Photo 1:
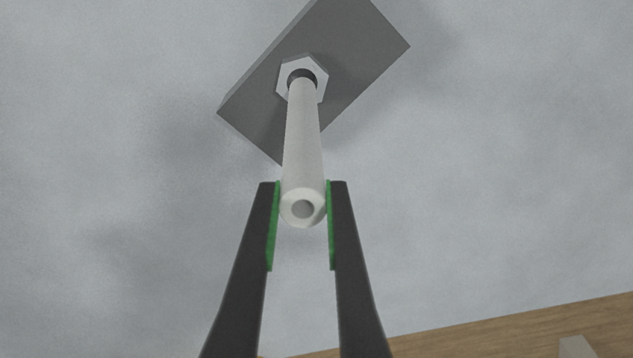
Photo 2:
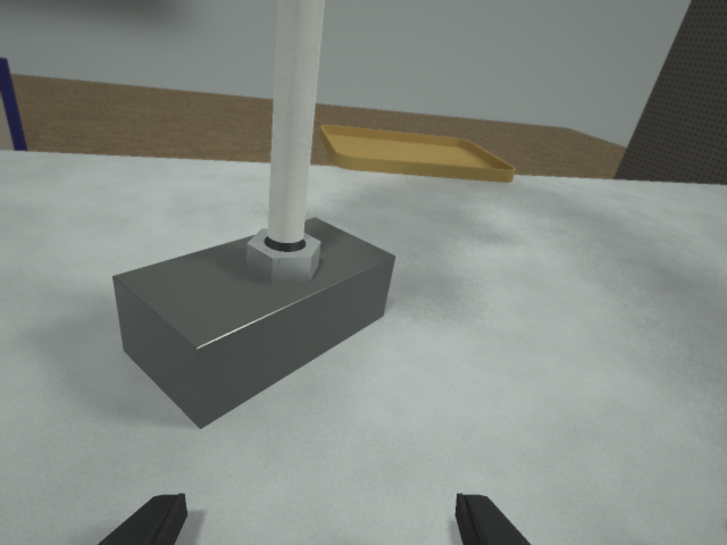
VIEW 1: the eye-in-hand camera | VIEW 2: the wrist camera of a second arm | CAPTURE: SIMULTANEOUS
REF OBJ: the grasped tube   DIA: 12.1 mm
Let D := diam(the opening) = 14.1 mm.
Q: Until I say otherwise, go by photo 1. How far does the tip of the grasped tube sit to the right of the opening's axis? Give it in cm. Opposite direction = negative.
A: 0.0
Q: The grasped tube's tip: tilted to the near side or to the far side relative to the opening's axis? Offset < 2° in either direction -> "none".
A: none
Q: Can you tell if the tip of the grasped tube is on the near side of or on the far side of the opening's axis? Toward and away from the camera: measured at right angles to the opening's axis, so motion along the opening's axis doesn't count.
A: far side
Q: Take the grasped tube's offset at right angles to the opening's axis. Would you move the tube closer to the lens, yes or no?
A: Yes
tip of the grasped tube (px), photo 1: (302, 90)
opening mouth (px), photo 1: (302, 83)
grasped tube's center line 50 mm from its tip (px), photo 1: (302, 133)
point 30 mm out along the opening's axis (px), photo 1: (302, 105)
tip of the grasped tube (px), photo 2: (285, 235)
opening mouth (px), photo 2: (285, 242)
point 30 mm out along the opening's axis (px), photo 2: (291, 153)
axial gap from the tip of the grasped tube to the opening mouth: 0.1 cm
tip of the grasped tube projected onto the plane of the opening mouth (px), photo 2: (285, 238)
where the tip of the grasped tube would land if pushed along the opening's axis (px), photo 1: (302, 89)
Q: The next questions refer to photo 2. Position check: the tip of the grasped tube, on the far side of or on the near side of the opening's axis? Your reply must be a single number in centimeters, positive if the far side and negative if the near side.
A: 0.3
